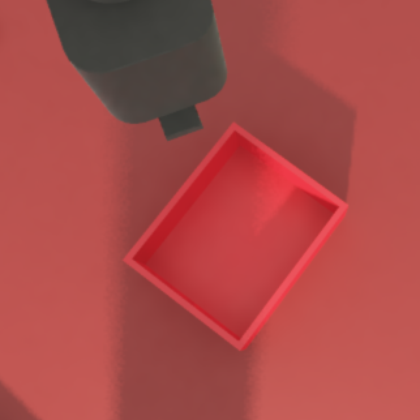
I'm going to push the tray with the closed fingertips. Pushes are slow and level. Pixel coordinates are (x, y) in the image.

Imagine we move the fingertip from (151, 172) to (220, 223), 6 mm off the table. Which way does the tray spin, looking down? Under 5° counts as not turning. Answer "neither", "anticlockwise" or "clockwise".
neither

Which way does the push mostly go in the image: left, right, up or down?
right
